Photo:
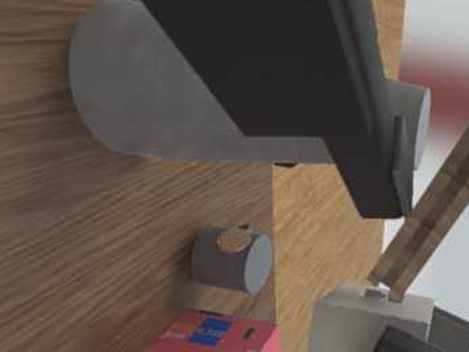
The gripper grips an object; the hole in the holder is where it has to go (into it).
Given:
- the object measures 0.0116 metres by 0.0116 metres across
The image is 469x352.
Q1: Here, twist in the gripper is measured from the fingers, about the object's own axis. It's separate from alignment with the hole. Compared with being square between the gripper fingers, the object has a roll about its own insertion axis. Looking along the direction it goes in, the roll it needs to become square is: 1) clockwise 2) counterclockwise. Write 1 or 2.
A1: 2

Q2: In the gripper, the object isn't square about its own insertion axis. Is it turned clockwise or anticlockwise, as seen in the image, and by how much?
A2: clockwise, 6.3°

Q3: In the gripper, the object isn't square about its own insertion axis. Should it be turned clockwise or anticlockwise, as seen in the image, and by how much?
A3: anticlockwise, 6.3°

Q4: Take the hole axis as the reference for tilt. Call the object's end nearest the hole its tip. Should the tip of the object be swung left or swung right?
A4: It should be swung right.

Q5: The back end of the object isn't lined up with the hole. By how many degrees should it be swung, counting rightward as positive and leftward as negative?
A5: -21.7°

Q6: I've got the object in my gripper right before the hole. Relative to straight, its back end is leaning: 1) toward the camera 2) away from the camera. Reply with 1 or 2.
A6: 1

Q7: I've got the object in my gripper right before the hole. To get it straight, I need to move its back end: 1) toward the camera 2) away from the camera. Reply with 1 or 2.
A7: 2

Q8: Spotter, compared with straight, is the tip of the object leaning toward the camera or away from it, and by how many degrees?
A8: Away from the camera, 18.4°

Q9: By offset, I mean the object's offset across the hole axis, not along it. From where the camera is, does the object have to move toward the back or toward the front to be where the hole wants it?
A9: back

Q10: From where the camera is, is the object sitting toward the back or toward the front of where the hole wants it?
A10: front
